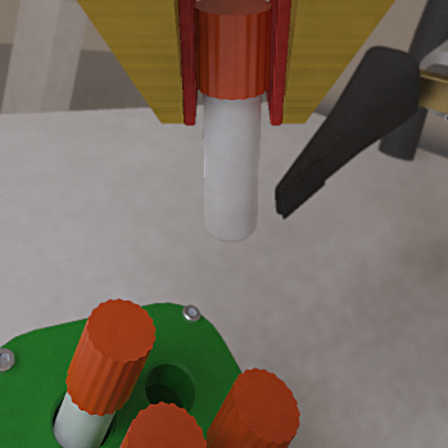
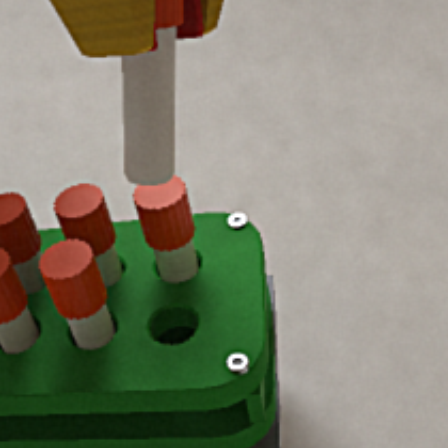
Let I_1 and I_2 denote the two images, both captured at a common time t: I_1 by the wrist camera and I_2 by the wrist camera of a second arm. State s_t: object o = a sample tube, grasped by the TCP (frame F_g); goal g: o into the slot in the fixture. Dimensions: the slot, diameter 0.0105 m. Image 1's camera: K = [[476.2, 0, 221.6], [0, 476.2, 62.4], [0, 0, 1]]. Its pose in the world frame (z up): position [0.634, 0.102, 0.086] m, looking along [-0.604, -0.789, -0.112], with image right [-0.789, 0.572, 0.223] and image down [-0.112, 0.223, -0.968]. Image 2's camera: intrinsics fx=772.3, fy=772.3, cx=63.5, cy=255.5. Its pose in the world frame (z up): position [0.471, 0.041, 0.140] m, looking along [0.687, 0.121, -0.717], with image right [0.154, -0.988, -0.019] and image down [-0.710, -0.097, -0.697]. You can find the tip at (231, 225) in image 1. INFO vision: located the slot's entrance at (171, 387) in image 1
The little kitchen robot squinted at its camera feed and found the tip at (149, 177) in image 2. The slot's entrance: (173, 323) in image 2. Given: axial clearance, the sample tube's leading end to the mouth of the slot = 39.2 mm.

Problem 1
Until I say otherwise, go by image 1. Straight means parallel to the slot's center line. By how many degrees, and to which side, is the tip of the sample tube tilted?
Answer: 19° to the right
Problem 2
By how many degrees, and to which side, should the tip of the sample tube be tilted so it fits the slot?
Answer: 19° to the left
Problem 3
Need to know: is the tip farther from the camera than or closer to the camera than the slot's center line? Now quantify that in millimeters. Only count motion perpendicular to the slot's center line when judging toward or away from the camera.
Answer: farther, 0.4 mm
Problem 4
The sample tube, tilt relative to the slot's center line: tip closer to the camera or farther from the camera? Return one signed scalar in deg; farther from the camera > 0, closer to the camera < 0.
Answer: 9
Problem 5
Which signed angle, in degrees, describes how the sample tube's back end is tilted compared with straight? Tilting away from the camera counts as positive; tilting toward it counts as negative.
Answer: -9°
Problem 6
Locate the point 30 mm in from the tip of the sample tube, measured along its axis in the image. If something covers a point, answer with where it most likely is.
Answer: (232, 66)
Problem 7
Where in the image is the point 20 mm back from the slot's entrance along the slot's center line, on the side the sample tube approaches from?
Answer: (207, 315)
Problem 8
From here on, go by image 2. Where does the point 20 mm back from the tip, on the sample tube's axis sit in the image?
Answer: (148, 66)
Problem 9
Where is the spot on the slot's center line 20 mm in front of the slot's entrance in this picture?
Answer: (154, 259)
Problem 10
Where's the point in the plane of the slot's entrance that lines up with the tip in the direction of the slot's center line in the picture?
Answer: (185, 317)
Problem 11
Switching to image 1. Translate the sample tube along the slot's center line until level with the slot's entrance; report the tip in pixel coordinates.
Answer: (158, 376)
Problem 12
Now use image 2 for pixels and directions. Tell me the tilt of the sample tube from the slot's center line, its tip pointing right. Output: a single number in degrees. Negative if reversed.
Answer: -14
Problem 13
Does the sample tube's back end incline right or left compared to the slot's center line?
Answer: right
